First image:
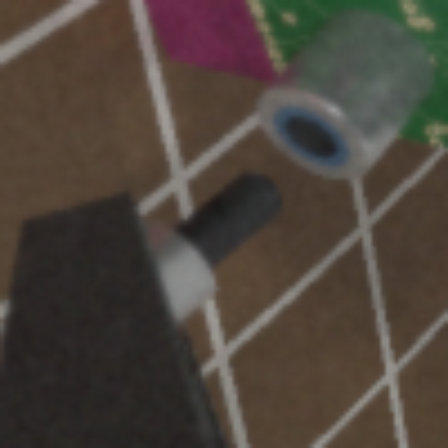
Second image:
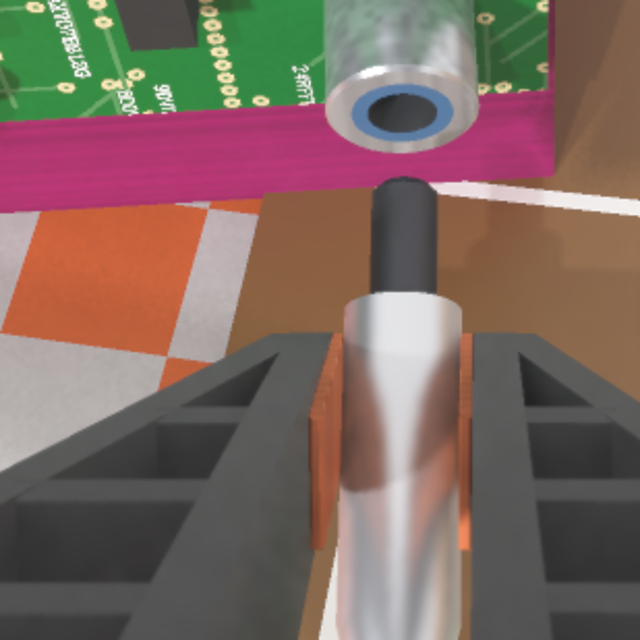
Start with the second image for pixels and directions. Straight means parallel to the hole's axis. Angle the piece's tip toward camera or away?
away
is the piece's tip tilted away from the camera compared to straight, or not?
no
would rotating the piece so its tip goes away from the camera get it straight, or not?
yes
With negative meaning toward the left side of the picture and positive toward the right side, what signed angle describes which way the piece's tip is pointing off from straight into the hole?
+3°
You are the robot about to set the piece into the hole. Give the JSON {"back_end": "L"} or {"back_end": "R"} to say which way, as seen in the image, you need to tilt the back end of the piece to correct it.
{"back_end": "R"}
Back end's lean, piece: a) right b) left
b
